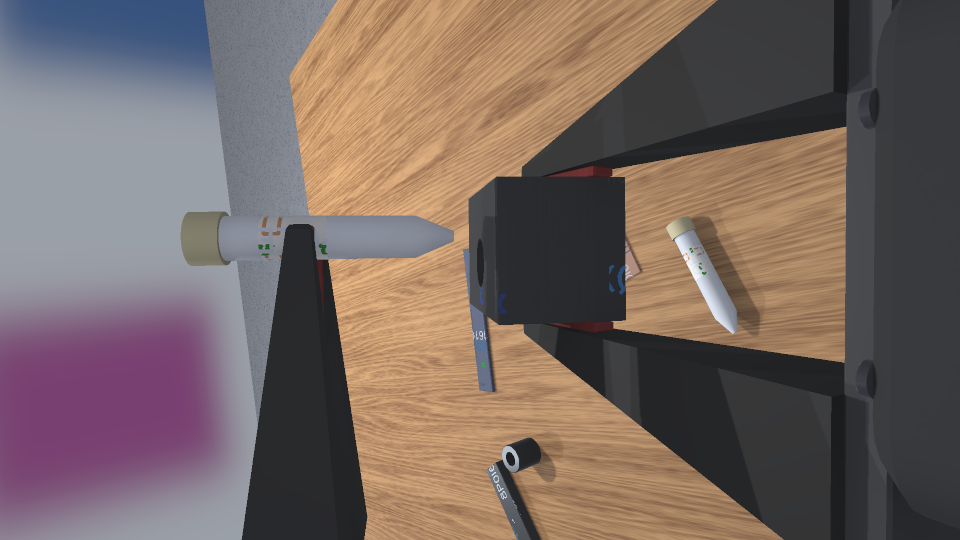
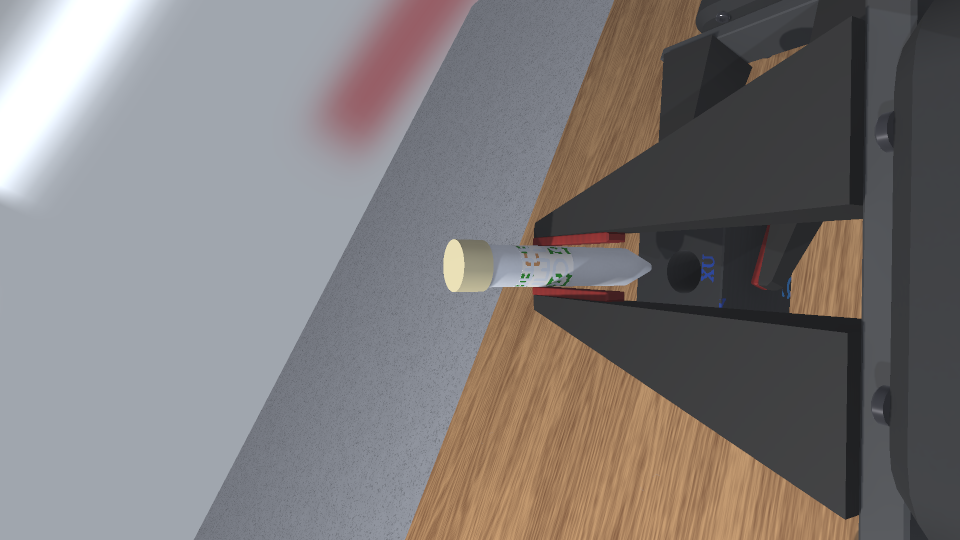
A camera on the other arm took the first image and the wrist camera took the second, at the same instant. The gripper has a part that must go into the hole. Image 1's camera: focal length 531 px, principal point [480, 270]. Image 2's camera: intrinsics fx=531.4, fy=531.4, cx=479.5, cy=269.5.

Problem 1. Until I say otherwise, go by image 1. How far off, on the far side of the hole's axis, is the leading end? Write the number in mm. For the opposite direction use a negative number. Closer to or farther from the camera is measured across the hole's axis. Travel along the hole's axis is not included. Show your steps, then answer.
Image 1: leading end at [453, 236], hole at [480, 262]
Image 2: leading end at [648, 267], hole at [683, 271]
Let g be the gap along the axis, d the offset away from image 1's camera, and s the offset downward in image 1
s ≈ -7.9 mm
In image 1 it looks 7.5 mm out along the axis: 0.99 g + 0.14 d = 7.5
In image 2 it looks -1.6 mm across the axis (down is positive): 1.0 d + 0.07 s = -1.6
Solving: g = 7.7 mm, d = -1.0 mm
Answer: -1.0
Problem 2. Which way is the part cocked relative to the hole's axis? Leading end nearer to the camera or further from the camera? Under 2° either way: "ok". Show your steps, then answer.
If it were straight, the part would be seen about 84° from end-on
It's seen about 84° from end-on
Its back end leans 84 - 84 = 0°
Answer: ok
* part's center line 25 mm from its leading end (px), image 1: [365, 237]
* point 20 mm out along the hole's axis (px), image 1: [411, 264]
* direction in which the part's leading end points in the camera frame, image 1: [0.99, -0.02, 0.15]
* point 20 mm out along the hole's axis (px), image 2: [636, 271]
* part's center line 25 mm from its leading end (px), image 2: [588, 266]
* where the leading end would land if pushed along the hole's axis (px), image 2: [665, 267]
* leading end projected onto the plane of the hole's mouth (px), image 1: [480, 235]
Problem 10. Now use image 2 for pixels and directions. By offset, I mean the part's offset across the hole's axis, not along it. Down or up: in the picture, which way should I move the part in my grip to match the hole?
down
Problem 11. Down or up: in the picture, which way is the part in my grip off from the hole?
up
